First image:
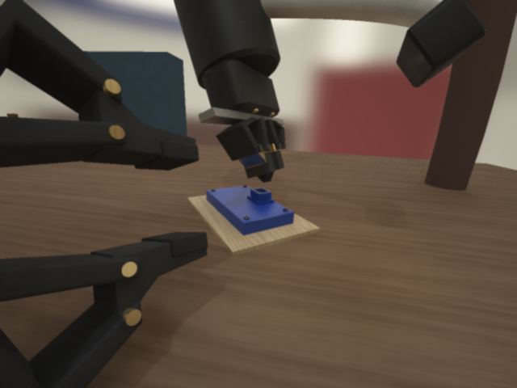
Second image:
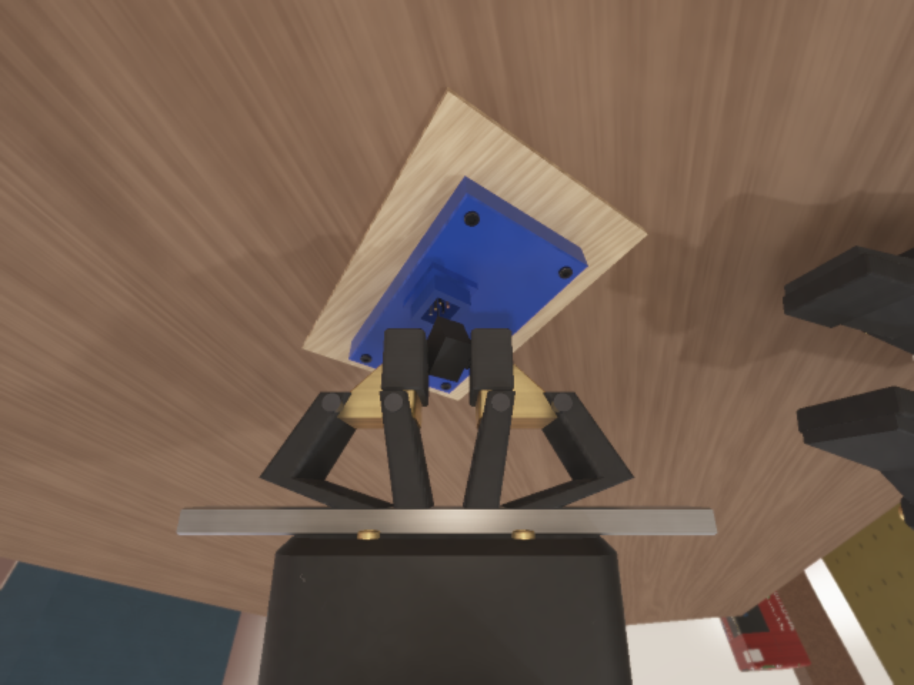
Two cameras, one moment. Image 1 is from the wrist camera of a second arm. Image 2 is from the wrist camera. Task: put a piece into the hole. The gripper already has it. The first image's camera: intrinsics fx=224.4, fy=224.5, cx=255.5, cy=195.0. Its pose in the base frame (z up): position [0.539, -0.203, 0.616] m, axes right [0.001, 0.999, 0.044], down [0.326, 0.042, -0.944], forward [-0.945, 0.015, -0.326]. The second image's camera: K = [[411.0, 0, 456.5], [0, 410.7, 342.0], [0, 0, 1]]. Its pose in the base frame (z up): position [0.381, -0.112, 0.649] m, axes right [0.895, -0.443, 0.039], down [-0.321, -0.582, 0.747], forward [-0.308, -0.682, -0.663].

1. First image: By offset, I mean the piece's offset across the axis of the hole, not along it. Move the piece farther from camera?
Yes

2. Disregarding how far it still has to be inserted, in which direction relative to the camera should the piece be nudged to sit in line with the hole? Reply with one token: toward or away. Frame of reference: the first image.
away

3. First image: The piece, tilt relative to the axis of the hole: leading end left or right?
left

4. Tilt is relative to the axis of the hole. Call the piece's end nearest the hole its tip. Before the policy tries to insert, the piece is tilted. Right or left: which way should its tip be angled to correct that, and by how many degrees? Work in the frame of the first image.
Right, 14 degrees

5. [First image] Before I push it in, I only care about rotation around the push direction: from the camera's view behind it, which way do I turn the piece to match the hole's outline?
Clockwise

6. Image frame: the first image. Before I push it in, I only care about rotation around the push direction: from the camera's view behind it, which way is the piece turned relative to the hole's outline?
Counterclockwise

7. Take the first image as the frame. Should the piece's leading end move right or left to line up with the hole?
left

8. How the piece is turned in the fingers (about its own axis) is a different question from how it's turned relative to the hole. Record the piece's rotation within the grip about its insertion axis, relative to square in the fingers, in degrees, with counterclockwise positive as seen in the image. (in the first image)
-24°

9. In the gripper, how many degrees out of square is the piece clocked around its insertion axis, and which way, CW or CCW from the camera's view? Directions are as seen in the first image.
24° CW

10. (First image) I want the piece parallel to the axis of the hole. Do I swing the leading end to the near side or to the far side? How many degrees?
16° to the near side

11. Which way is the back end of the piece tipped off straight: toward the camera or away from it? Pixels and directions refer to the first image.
The back end is tipped toward the camera.
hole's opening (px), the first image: x=261, y=190
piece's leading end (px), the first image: x=263, y=178
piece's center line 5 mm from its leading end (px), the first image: x=265, y=174
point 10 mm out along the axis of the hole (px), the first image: x=261, y=180
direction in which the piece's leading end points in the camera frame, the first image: [-0.26, 0.78, 0.57]
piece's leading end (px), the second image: x=443, y=334
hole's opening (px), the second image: x=440, y=313
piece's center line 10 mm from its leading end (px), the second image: x=448, y=351
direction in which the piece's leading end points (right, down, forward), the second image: [-0.19, -0.48, 0.86]
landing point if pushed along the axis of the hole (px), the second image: x=442, y=308
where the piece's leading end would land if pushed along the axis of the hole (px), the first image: x=262, y=191

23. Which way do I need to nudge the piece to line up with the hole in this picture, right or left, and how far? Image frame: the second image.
Left, 0.8 mm

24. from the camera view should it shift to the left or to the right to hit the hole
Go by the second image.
to the left

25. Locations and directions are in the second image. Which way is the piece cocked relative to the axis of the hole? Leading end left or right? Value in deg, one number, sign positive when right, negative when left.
-9

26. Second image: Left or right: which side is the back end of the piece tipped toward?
Right
